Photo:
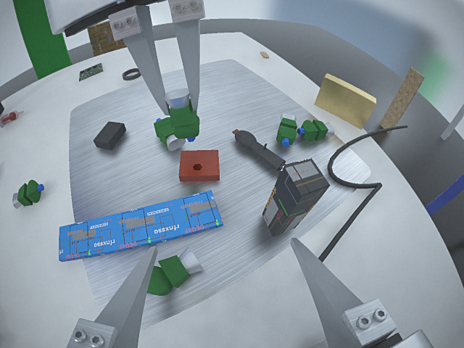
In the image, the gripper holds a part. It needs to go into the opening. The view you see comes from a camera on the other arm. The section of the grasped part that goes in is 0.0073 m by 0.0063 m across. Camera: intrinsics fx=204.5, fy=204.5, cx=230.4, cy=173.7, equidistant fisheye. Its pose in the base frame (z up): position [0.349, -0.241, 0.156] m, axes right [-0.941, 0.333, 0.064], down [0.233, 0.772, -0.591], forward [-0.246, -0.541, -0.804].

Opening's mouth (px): (197,166)
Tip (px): (191,139)
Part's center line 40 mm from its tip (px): (178,98)
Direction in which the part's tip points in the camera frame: [0.10, 0.59, 0.80]
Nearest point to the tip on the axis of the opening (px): (195,151)
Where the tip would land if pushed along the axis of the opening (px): (193,155)
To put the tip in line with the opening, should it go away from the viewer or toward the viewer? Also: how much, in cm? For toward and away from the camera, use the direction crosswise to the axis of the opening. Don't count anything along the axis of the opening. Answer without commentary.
Toward, 1.4 cm
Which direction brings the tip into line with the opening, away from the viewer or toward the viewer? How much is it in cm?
Toward, 1.4 cm
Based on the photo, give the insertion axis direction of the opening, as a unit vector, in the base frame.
[0.00, 0.00, -1.00]
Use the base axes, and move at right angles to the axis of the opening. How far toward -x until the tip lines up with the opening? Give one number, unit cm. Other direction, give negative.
0.1
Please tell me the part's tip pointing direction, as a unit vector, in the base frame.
[-0.16, 0.05, -0.99]
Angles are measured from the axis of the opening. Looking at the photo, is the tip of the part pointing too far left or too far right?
It's pointing too far right.
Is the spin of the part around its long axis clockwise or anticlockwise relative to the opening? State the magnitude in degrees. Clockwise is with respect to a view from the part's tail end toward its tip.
Unclear from this view: probably between 6 deg clockwise and 29 deg anticlockwise. I'd look again from closer, or from another side.
